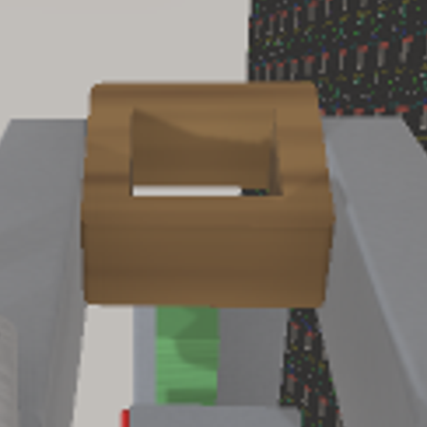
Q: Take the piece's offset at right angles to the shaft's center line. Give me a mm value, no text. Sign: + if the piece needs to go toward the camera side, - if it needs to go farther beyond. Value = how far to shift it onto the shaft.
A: 1.2

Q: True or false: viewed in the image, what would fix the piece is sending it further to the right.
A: False

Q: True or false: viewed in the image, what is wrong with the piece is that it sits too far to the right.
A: True
